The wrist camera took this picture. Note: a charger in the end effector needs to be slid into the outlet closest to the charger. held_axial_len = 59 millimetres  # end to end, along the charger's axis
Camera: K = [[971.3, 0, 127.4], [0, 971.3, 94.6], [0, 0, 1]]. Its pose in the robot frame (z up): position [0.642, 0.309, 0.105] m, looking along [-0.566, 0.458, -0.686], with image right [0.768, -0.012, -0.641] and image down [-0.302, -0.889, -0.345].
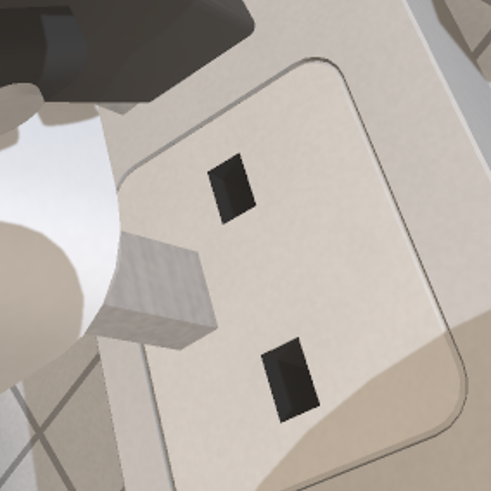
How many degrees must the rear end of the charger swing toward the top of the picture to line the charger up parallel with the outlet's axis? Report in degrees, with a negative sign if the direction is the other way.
4
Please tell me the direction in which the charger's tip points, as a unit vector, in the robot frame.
[0.10, 0.03, -0.99]
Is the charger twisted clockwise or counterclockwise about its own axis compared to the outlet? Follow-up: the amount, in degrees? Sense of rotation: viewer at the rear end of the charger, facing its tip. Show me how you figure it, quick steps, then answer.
Across its tip, its midline runs from (128, 50) to (203, 340)
Matched to the outlet, that would run from (128, 50) to (203, 340)
So it's rolled about 0°
Answer: 0 deg
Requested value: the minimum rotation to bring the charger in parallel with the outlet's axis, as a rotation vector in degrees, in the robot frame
[-1, 6, 0]
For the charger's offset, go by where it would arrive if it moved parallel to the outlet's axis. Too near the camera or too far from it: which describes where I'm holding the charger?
Too near the camera.
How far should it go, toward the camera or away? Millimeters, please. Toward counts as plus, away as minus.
-5.2 mm
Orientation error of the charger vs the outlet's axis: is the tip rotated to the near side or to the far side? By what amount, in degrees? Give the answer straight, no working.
4 deg to the near side
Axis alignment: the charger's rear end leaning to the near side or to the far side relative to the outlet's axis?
far side
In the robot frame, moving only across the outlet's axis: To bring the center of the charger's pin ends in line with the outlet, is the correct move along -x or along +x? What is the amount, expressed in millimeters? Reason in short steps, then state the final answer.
Move toward the bottom of the picture ≈ 4.8 mm, along [-0.52, -0.85, 0.00]
Move to the far side ≈ 5.2 mm, along [-0.85, 0.52, 0.00]
x: 4.8 × -0.52 + 5.2 × -0.85 = -6.9 mm
Answer: 6.9 mm -x
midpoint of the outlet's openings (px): (258, 277)
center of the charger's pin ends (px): (162, 180)
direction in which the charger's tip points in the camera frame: [0.72, 0.29, 0.64]
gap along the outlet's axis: 25.0 mm
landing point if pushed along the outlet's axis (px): (315, 251)
